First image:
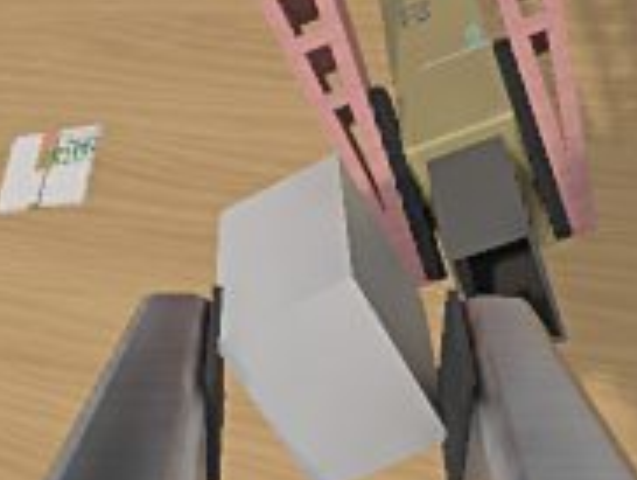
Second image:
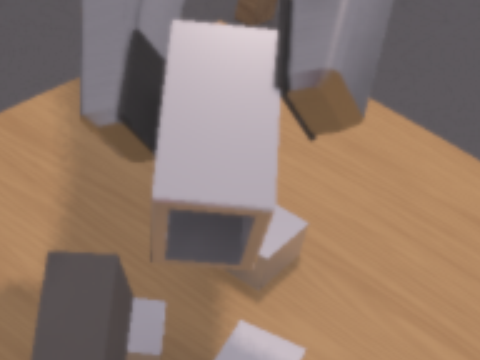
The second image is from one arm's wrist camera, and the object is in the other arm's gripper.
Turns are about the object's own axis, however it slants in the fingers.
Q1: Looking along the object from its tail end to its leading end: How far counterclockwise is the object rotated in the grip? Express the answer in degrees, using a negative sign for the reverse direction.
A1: +30

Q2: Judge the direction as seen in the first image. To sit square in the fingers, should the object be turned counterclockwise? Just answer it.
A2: No
